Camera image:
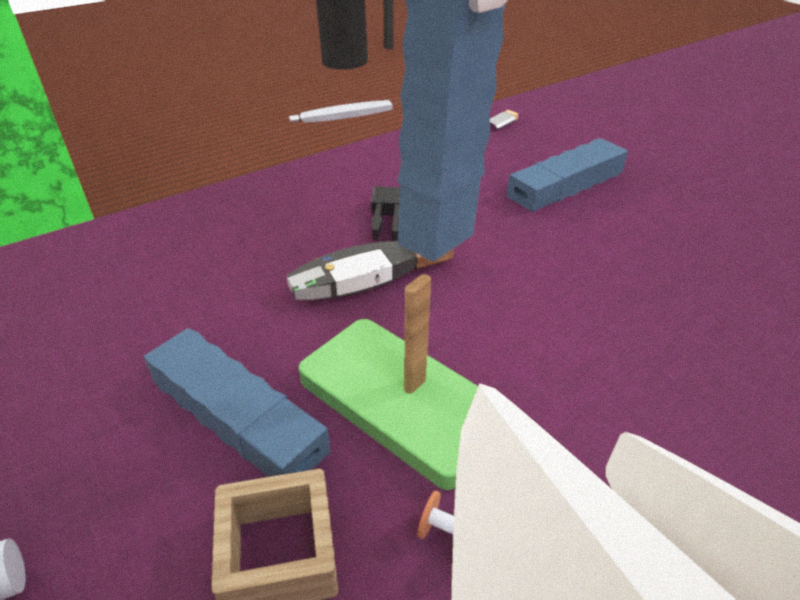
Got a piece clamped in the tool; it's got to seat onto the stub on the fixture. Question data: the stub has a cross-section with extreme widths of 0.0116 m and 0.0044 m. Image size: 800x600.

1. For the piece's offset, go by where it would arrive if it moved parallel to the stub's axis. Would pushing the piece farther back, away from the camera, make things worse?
Yes

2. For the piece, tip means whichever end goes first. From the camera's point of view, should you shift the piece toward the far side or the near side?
The near side

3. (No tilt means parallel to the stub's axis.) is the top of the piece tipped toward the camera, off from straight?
no

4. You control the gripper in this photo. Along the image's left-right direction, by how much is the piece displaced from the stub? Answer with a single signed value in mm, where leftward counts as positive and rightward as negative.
-5.4 mm

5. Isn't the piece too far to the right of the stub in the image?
Yes

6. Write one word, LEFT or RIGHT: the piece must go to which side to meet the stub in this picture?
LEFT

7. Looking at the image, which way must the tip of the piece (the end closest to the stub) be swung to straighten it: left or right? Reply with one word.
right

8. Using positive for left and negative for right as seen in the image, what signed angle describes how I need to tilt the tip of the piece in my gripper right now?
-2°

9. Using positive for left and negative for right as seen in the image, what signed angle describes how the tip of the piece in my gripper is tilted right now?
2°
